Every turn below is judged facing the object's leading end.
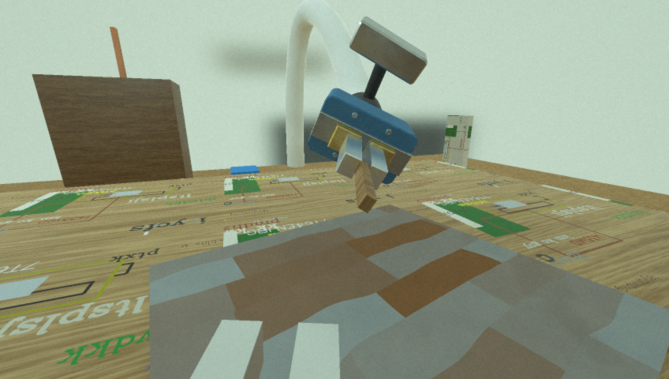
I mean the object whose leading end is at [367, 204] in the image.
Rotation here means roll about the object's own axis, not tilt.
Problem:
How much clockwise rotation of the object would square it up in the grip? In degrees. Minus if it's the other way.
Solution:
-6
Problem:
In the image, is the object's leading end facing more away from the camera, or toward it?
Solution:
toward
